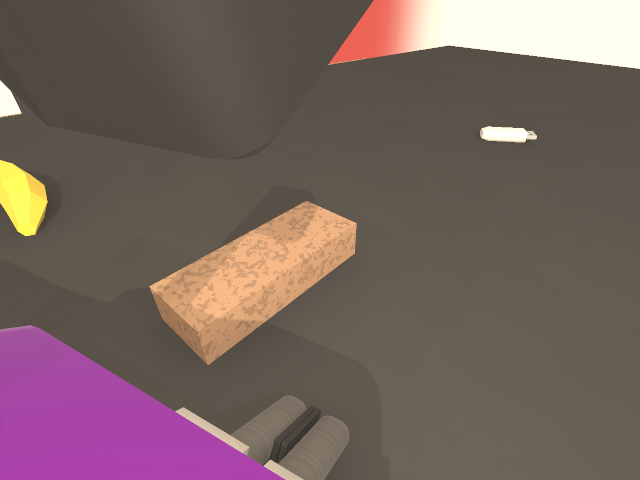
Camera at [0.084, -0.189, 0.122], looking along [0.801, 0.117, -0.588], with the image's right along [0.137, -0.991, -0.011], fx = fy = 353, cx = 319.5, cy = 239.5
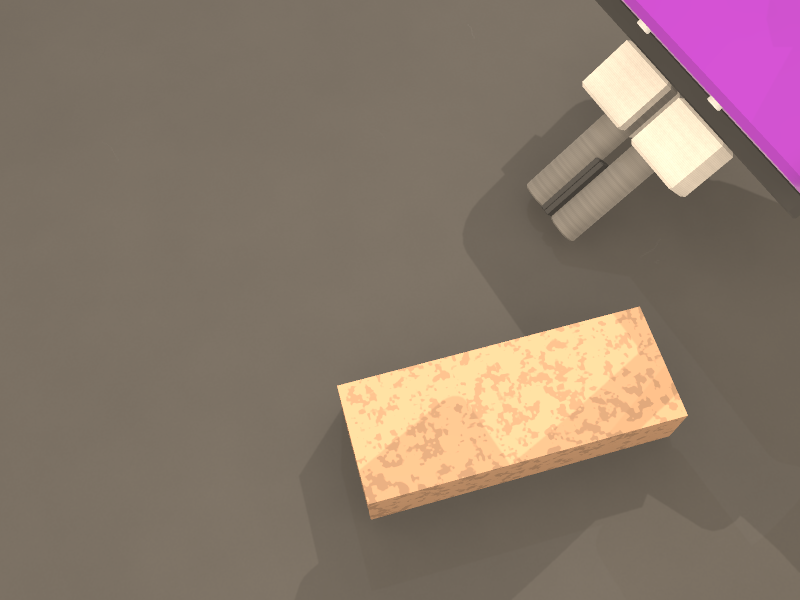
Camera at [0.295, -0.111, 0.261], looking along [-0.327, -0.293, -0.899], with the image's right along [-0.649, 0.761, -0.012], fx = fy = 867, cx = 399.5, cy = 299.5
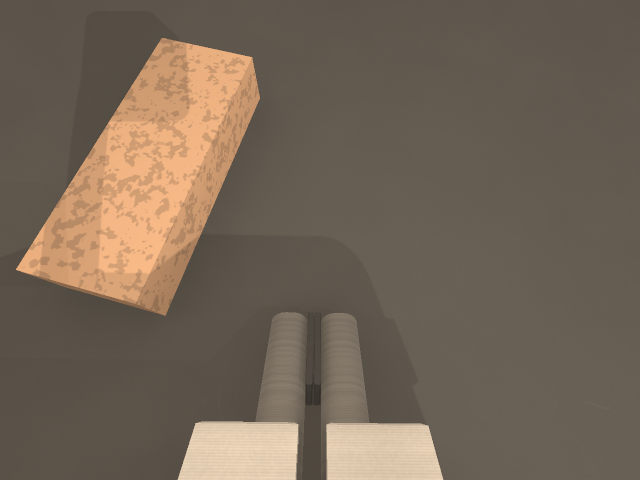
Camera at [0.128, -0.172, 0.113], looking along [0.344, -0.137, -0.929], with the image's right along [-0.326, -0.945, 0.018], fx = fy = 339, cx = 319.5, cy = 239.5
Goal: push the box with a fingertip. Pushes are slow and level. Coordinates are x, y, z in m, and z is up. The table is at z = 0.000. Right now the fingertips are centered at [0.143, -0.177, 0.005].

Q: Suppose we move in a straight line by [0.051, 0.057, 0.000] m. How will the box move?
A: It slides, and turns clockwise by about 35° (seen from above).
